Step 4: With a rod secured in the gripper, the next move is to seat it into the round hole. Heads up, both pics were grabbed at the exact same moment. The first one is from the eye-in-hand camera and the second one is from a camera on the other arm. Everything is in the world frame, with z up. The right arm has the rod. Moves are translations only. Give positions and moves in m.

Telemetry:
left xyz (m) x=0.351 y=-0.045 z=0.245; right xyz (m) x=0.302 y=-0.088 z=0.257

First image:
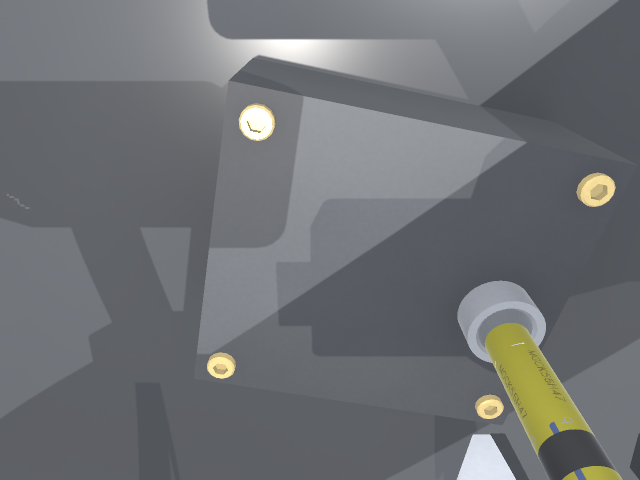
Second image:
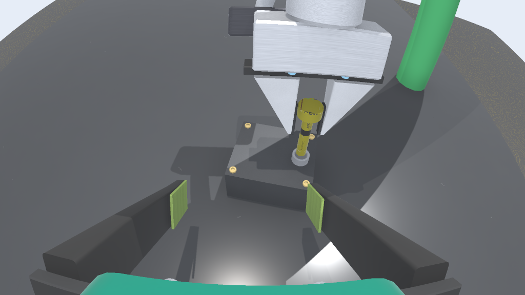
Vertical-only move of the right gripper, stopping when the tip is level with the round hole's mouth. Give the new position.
x=0.302 y=-0.088 z=0.255
